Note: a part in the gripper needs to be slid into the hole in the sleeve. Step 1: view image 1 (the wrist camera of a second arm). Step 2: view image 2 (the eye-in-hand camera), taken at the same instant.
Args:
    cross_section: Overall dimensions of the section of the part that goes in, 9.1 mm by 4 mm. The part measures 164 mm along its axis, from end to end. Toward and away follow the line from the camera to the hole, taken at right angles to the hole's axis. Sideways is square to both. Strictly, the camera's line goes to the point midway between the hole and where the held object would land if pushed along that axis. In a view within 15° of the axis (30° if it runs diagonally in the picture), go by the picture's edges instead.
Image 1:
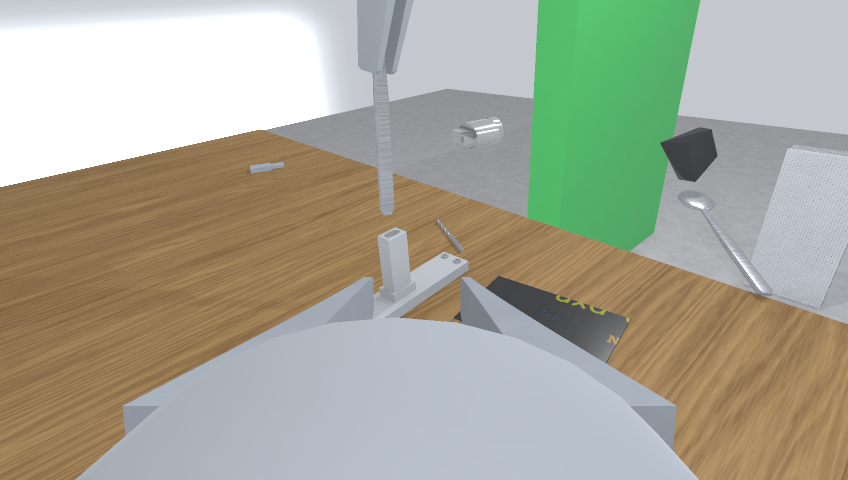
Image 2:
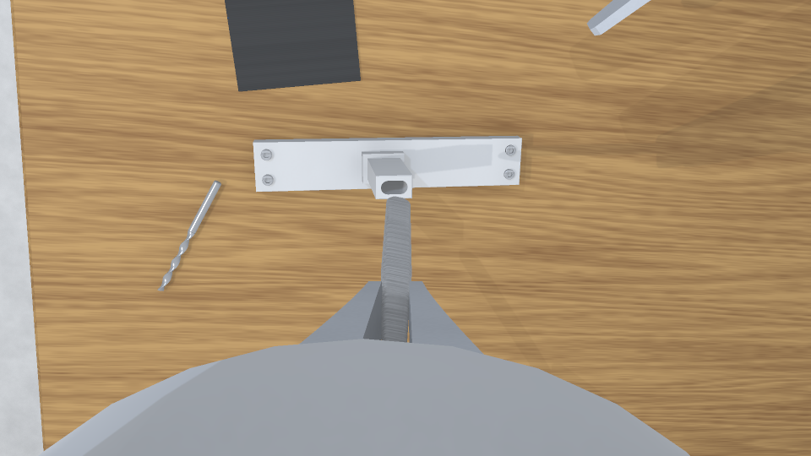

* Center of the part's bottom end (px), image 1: (387, 214)
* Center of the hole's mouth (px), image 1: (391, 233)
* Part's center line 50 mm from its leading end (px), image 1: (382, 125)
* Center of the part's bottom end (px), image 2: (398, 199)
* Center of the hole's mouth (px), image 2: (394, 187)
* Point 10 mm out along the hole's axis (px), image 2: (397, 193)
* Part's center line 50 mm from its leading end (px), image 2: (396, 256)
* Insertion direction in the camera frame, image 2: [-0.15, -0.30, 0.94]
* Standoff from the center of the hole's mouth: 12 mm
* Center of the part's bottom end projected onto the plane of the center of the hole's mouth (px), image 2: (394, 192)
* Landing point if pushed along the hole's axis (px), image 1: (389, 232)
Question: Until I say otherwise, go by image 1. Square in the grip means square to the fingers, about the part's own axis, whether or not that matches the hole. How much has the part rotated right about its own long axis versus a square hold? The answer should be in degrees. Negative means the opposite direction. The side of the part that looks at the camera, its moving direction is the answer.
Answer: -12
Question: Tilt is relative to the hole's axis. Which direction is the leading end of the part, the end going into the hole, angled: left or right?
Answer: left
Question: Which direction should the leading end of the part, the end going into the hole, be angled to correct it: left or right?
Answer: right
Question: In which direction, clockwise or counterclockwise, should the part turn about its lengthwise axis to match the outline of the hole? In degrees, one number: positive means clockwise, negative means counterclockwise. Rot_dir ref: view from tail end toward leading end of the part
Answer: -12
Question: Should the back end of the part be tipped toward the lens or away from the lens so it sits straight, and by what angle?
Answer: Toward the lens, 10°
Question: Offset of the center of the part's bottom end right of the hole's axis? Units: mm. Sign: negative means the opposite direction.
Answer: -1
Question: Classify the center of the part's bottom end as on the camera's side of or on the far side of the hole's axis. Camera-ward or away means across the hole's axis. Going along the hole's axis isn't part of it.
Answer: Far side
